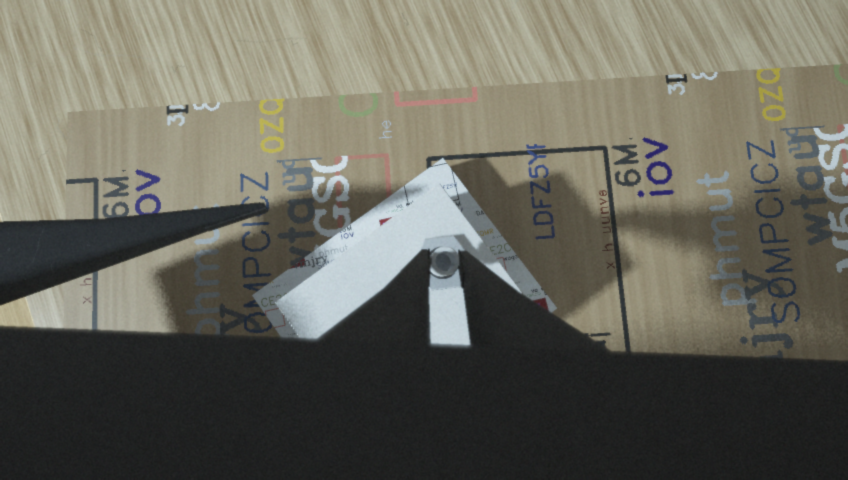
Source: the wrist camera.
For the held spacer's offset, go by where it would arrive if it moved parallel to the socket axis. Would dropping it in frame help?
No

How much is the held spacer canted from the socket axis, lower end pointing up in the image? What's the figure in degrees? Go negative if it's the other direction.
2

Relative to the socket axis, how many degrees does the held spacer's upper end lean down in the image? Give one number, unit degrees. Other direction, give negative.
2

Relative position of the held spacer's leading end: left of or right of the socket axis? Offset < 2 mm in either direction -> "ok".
ok

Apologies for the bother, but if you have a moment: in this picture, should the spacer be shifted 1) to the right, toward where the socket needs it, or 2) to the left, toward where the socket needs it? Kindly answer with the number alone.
1

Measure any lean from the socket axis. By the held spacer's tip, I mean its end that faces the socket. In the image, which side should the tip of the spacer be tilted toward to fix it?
Right

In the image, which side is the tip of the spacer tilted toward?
Left
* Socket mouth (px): (442, 262)
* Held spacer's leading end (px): (441, 262)
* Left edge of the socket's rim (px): (426, 262)
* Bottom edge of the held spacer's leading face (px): (441, 276)
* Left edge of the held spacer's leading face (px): (428, 262)
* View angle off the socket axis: 5°
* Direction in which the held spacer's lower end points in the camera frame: [-0.04, 0.09, 0.99]
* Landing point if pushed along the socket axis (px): (440, 265)
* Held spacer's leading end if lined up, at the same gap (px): (444, 260)
